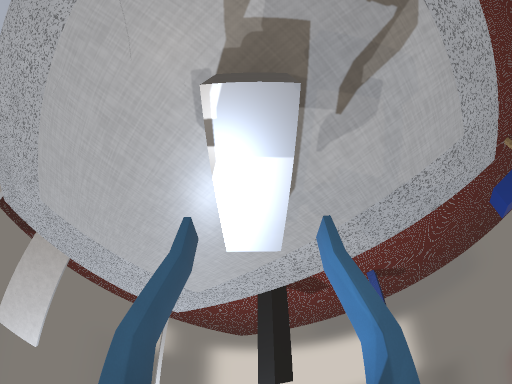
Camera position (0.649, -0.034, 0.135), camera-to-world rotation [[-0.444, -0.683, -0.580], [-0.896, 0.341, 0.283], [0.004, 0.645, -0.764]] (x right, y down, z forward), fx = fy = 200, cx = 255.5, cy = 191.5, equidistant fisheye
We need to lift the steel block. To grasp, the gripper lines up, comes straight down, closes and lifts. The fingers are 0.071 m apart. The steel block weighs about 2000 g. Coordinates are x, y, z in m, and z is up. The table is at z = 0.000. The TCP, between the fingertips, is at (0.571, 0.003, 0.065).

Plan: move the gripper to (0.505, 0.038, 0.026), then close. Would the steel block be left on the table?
Yes
